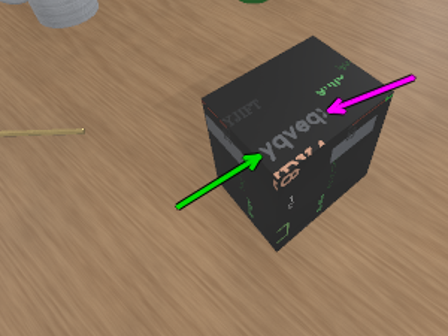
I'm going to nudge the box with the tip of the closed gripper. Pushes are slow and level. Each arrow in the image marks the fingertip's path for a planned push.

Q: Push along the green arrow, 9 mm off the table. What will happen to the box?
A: It slides, and turns clockwise by about 25° (seen from above).
